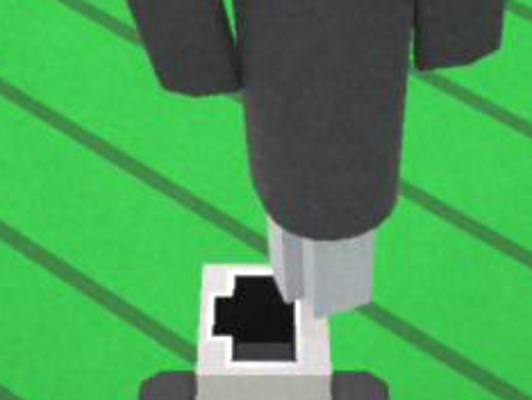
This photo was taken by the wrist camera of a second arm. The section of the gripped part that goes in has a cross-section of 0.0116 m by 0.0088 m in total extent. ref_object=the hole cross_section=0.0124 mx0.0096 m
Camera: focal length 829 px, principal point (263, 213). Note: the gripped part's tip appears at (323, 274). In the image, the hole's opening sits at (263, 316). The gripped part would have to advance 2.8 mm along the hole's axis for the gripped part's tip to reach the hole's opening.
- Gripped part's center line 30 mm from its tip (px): (320, 64)
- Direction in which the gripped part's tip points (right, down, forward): [0.06, 0.68, 0.73]
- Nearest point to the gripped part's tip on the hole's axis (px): (263, 302)
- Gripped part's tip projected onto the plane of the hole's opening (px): (322, 289)
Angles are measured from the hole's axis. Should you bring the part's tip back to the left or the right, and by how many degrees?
The left, 3°
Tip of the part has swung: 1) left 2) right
2
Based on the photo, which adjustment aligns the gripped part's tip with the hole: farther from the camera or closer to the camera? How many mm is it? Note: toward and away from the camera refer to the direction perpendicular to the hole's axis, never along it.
Closer, 4.3 mm
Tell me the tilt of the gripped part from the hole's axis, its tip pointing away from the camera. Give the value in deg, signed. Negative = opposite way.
-1
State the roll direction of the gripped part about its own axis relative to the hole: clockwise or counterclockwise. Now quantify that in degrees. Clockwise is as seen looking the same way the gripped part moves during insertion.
Counterclockwise, 20 deg
